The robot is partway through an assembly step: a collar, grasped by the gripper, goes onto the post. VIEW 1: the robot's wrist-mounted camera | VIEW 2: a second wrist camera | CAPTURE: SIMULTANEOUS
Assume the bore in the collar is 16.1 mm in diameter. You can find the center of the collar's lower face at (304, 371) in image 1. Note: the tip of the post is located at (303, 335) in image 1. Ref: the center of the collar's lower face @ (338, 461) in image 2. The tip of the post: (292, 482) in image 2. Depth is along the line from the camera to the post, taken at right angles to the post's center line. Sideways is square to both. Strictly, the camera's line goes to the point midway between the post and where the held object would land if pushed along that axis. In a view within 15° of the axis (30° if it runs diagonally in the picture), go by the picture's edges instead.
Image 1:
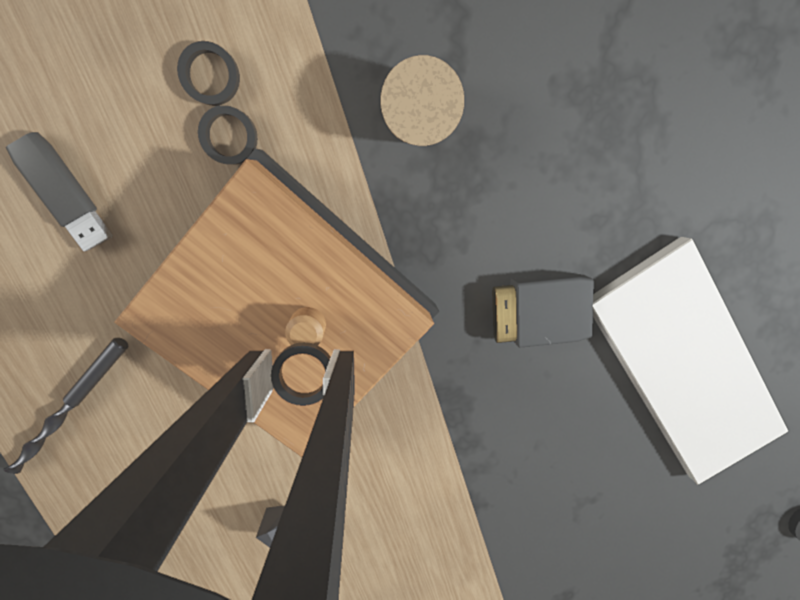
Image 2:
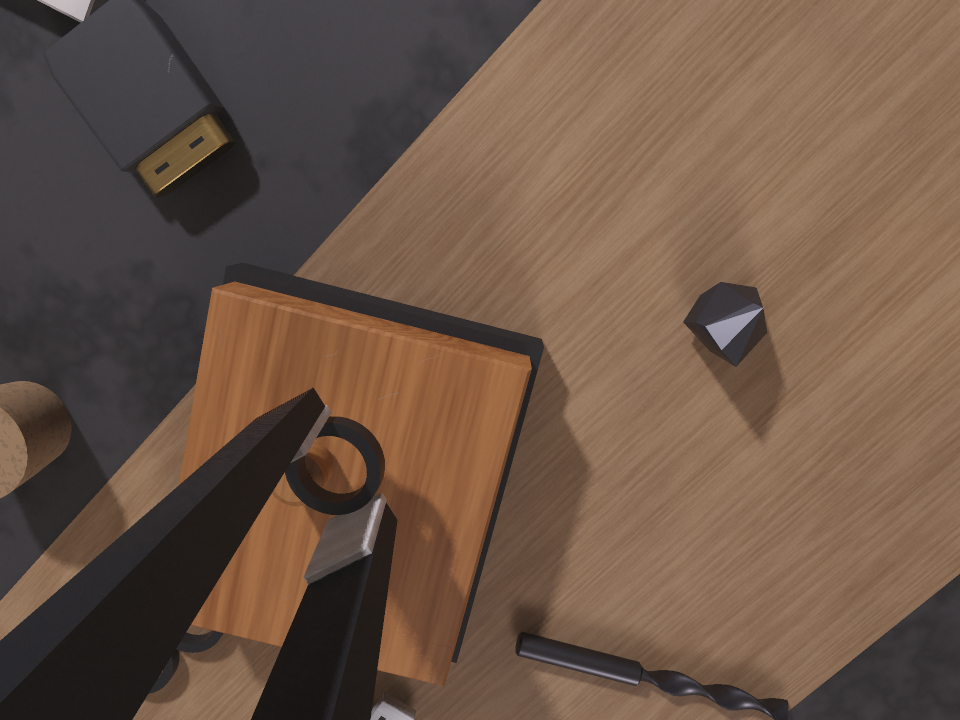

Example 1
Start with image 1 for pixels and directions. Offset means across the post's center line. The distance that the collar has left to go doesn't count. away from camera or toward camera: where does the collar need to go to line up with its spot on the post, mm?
toward camera, 12.3 mm
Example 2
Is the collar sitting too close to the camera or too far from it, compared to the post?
Too far
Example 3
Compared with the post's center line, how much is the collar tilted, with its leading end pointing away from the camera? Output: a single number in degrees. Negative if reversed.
5
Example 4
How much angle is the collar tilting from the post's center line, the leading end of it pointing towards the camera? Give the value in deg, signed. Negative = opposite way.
-5
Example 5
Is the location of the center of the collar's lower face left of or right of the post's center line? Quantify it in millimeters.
Right, 4.9 mm
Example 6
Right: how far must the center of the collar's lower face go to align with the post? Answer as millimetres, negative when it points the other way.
-4.9
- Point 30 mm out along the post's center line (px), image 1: (289, 369)
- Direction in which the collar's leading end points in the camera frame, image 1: [-0.07, -0.17, 0.98]
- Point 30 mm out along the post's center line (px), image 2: (248, 541)
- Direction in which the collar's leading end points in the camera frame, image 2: [0.12, -0.25, 0.96]
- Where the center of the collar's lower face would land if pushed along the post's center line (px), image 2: (340, 458)
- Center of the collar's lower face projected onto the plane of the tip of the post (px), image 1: (305, 369)
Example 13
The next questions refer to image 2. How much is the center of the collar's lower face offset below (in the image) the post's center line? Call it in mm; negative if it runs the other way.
-6.3
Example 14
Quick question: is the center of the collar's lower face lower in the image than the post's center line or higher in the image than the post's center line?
Higher
